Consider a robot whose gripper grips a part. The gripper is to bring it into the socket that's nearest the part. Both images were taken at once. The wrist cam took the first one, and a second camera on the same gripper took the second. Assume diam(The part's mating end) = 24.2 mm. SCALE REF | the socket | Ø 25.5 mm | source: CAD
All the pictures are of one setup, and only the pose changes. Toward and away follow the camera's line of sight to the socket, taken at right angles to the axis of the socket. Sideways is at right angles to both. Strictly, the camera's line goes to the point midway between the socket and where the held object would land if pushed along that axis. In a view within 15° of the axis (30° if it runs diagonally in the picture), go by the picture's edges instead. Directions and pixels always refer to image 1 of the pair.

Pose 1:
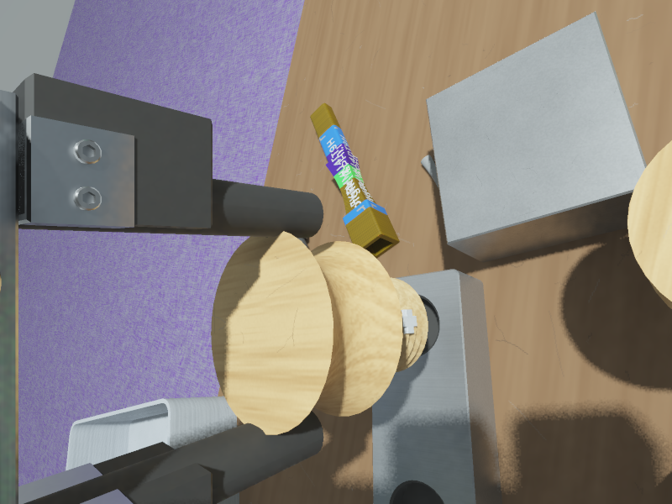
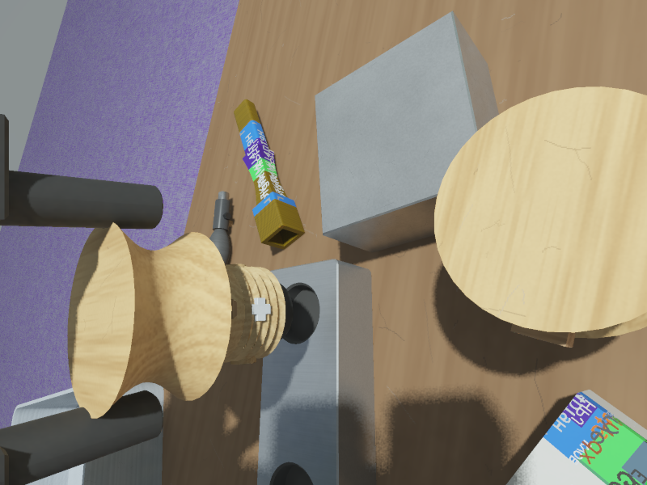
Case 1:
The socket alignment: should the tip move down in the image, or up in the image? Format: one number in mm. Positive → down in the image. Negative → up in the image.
-0.1

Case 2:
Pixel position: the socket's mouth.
(410, 325)

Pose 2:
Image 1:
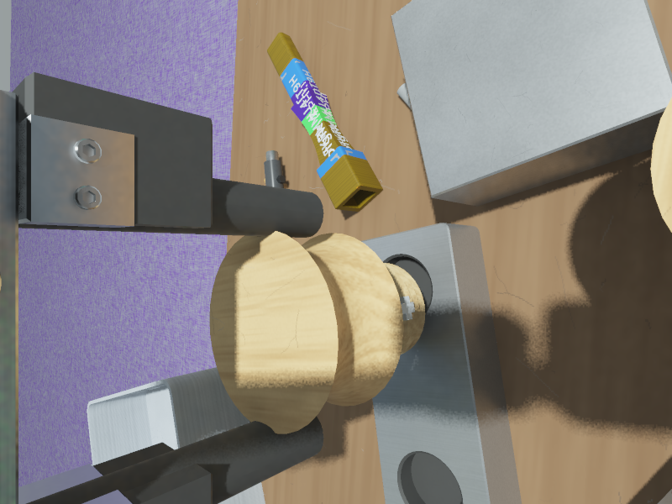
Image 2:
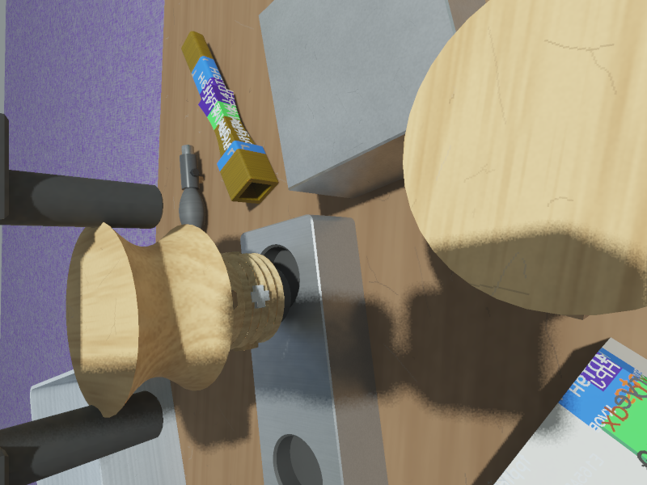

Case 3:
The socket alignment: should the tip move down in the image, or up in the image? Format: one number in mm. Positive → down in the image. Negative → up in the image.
-6.6

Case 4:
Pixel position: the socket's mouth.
(401, 289)

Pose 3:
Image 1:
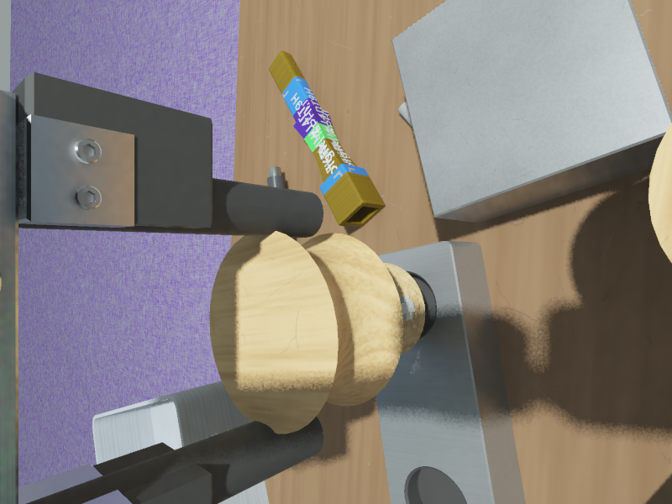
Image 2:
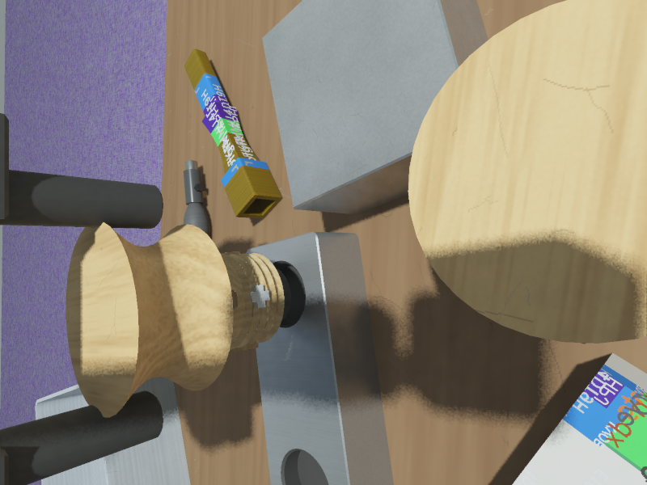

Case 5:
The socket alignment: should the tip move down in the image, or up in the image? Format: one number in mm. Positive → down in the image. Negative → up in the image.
0.0

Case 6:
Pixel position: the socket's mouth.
(405, 305)

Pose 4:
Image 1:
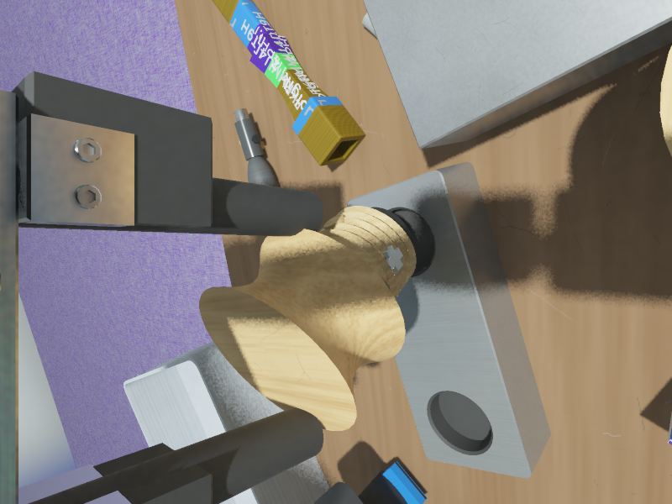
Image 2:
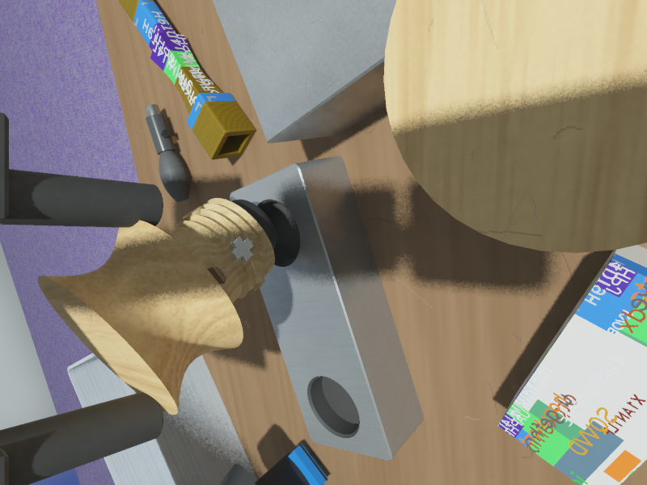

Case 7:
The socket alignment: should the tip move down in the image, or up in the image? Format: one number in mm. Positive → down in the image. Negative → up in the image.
6.0

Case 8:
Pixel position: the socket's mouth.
(402, 242)

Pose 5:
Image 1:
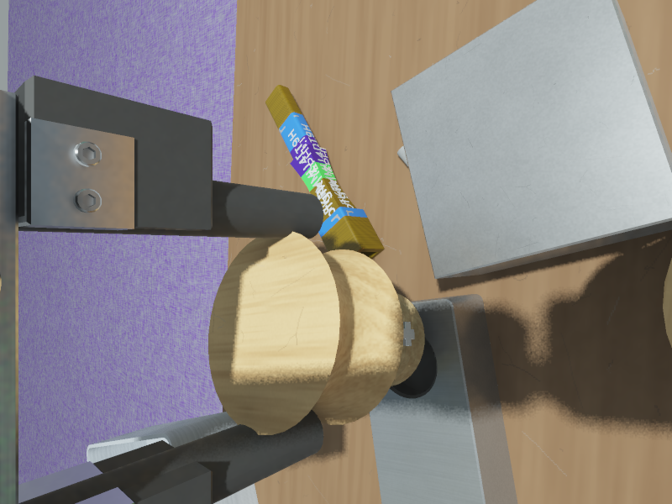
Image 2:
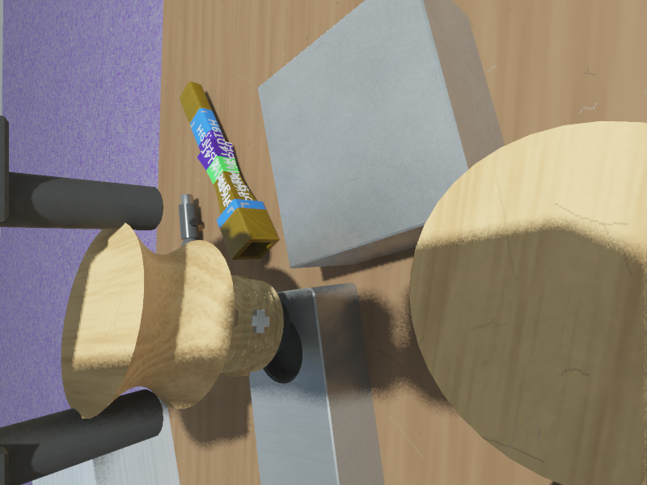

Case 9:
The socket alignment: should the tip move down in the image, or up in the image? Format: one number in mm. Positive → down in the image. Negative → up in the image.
9.0

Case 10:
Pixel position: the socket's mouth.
(405, 361)

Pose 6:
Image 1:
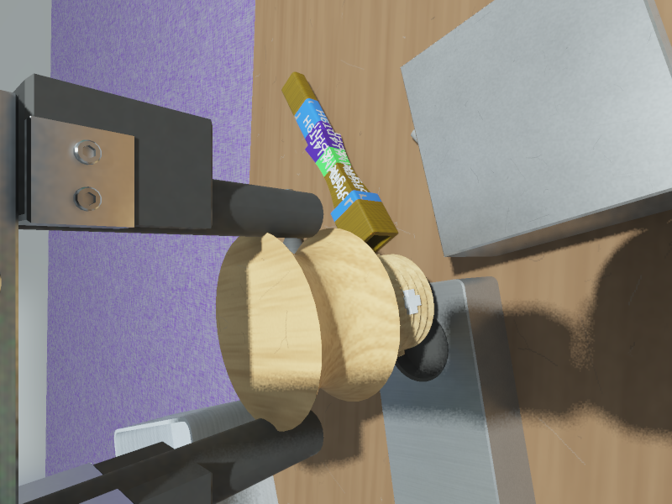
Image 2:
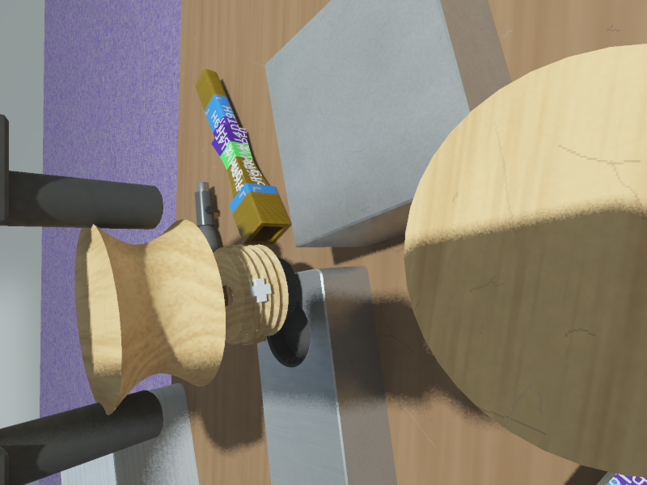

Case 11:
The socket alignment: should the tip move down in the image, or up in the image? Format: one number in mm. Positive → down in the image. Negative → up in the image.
17.1

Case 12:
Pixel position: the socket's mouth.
(416, 344)
